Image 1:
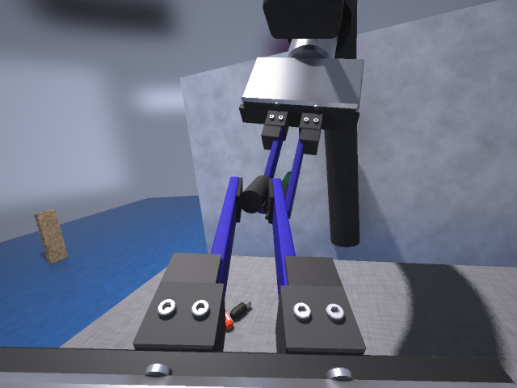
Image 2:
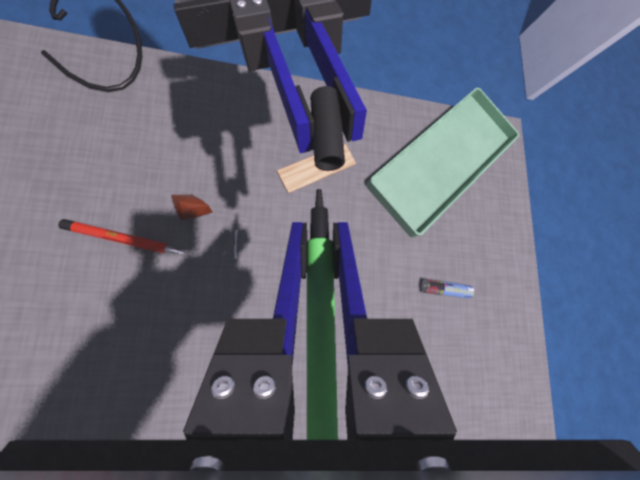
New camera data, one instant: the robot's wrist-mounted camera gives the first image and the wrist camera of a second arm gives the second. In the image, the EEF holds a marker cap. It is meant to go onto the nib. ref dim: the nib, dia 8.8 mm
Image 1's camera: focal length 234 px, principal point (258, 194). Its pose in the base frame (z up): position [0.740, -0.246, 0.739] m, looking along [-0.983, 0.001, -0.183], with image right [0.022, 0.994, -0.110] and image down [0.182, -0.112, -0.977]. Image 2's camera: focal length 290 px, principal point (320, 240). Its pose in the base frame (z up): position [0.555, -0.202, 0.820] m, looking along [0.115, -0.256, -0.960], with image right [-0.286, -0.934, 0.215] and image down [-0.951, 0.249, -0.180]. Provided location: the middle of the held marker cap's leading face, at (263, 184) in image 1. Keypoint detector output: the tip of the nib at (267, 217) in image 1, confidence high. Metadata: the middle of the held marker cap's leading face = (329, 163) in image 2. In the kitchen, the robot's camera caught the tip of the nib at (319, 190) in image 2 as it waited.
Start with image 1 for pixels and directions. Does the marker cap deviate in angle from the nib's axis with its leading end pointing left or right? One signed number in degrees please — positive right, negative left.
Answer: -3
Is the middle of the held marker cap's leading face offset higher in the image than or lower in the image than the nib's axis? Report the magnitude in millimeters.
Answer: Higher, 22.4 mm
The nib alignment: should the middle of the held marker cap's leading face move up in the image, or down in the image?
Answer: Down
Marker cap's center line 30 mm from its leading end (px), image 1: (251, 200)
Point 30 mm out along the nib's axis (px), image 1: (253, 240)
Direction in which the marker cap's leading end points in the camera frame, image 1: [0.22, -0.31, 0.93]
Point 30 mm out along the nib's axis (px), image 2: (318, 134)
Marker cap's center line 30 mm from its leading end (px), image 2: (324, 100)
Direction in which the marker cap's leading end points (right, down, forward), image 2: [0.06, 0.96, -0.28]
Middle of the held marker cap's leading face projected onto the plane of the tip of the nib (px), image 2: (329, 164)
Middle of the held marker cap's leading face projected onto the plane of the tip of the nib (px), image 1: (263, 184)
